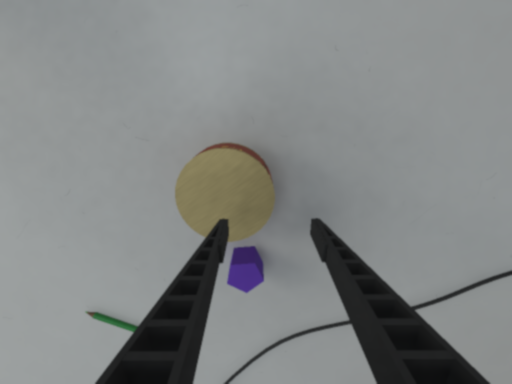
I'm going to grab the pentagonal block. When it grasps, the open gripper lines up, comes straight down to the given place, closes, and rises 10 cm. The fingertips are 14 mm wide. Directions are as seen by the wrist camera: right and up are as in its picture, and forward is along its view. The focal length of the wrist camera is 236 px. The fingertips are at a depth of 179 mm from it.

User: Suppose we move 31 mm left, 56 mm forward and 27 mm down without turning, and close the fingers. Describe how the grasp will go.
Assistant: The fingers miss it, and close on air.
